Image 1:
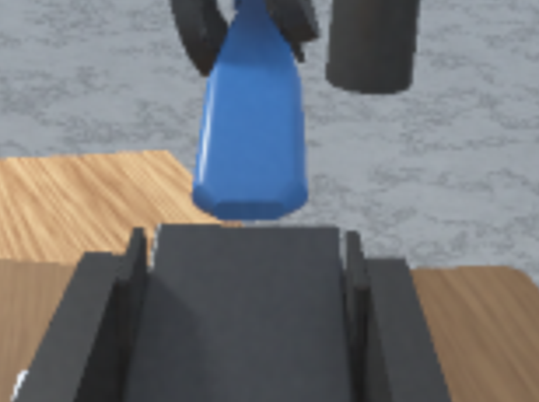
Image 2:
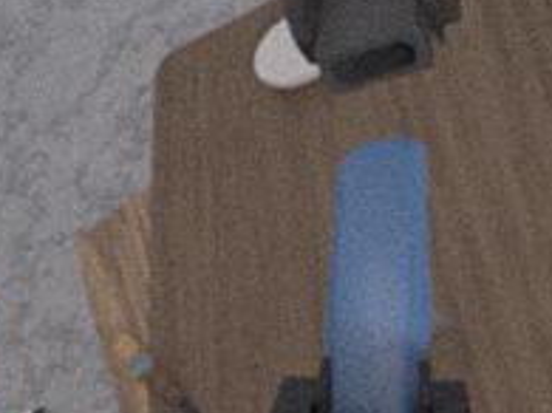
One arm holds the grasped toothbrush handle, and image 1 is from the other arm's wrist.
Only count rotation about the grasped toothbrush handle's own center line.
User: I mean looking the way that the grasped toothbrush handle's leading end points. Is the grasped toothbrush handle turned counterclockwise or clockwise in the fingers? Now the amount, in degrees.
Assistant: 20° counterclockwise

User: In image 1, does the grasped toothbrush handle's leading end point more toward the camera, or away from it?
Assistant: Toward

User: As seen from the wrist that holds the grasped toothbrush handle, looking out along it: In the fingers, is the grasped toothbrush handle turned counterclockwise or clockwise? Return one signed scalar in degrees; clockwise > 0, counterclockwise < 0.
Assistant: -20

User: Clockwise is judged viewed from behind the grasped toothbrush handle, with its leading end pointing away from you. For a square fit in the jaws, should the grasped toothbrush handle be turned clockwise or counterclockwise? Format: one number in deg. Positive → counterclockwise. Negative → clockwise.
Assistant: -20

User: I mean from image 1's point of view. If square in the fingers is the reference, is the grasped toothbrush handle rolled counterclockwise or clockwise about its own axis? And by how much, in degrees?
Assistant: 20° clockwise
